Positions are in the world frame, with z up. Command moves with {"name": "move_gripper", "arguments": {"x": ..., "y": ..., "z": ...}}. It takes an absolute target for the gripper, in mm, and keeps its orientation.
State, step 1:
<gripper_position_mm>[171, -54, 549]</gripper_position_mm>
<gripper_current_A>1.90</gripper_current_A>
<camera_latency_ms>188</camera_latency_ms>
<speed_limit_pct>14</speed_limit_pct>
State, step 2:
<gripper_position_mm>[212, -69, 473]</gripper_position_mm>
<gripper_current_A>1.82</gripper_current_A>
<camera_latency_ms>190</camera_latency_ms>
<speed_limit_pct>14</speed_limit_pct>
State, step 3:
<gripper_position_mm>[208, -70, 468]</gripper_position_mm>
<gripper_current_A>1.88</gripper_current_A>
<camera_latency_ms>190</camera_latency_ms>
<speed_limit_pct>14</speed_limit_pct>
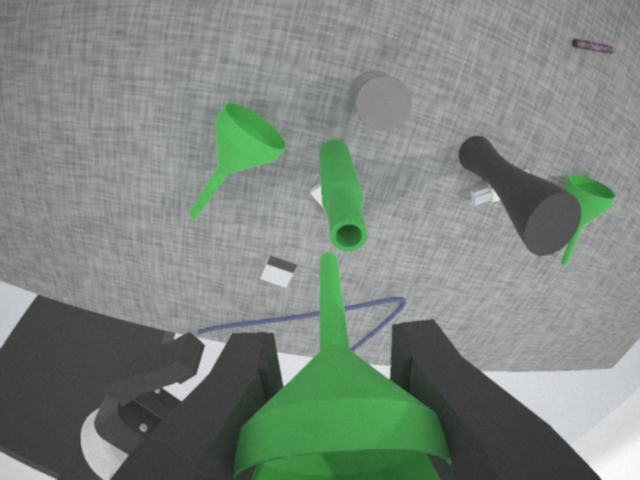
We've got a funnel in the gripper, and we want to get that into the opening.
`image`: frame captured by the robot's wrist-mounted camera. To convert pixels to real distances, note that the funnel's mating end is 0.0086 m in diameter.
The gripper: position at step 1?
[171, -54, 549]
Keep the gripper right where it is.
{"name": "move_gripper", "arguments": {"x": 208, "y": -70, "z": 468}}
